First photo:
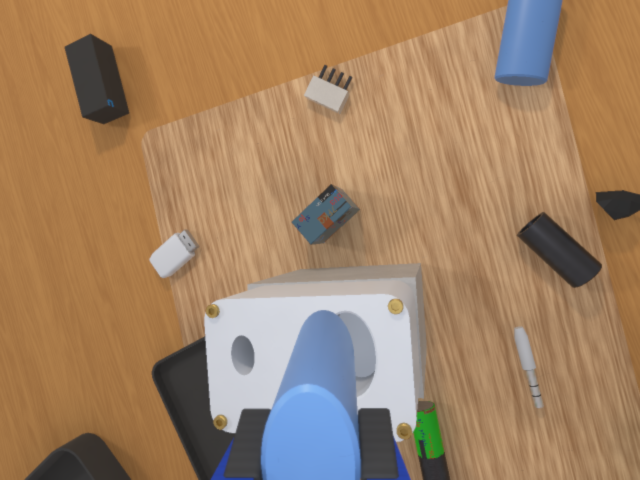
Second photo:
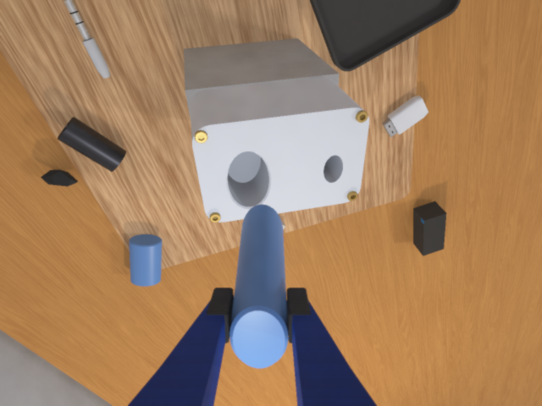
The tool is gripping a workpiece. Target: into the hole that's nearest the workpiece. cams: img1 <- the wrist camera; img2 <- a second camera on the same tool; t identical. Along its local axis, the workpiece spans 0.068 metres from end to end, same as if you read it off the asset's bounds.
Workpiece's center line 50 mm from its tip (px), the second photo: [260, 304]
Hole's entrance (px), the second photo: [248, 181]
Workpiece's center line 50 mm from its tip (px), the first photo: [315, 425]
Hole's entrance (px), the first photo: [348, 355]
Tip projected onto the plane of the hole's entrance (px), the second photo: [252, 194]
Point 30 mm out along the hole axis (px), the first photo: [332, 377]

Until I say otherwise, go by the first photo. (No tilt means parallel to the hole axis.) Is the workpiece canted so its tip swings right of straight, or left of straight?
Left
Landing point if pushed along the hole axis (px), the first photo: [343, 334]
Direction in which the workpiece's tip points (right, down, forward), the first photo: [0.06, -0.08, 0.99]

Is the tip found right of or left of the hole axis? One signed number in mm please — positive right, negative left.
-2

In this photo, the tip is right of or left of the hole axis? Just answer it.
Left

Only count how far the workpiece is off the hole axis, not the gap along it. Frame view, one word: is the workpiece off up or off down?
up

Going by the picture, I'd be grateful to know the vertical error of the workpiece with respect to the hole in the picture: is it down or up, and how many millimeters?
Up, 10 mm

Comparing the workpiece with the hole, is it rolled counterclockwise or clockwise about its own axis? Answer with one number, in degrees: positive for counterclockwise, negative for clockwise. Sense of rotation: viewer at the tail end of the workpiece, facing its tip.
-3
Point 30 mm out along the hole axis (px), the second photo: [257, 212]
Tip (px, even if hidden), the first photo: [325, 356]
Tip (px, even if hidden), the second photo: [262, 231]
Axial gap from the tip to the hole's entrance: 35 mm
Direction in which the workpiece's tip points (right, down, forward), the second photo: [0.00, -0.54, 0.84]

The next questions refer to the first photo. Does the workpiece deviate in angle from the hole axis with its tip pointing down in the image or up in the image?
Up

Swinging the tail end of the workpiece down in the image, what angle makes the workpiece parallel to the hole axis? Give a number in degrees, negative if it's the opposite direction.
-4

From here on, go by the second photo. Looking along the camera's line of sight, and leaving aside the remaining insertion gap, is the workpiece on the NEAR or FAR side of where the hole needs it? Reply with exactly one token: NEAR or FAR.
FAR

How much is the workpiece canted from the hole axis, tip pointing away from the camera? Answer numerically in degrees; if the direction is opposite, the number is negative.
6

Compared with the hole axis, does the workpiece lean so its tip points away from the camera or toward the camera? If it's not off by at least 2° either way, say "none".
Away
